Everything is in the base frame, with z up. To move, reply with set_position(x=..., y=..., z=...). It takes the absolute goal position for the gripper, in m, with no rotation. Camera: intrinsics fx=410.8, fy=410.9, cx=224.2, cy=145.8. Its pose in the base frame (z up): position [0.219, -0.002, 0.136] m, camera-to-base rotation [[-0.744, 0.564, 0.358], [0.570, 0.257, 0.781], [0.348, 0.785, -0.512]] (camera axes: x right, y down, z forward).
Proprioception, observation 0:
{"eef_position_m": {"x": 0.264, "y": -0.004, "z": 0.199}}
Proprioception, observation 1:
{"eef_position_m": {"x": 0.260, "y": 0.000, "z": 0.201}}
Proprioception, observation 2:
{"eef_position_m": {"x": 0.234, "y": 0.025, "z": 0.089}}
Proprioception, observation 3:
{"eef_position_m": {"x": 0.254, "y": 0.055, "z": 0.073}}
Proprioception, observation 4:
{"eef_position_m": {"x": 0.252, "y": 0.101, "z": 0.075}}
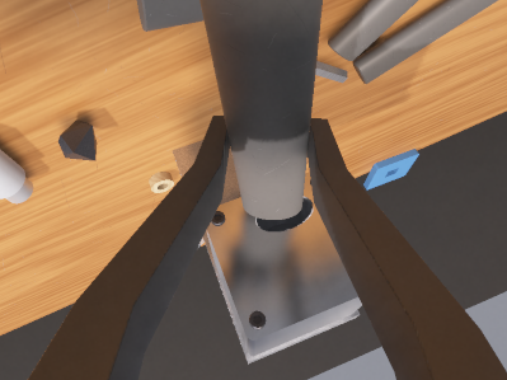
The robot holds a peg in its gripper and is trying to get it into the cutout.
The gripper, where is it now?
{"x": 0.252, "y": 0.101, "z": 0.075}
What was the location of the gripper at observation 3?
{"x": 0.254, "y": 0.055, "z": 0.073}
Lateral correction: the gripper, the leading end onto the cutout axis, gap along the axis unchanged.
set_position(x=0.249, y=0.103, z=0.079)
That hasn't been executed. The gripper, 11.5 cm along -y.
set_position(x=0.252, y=-0.014, z=0.075)
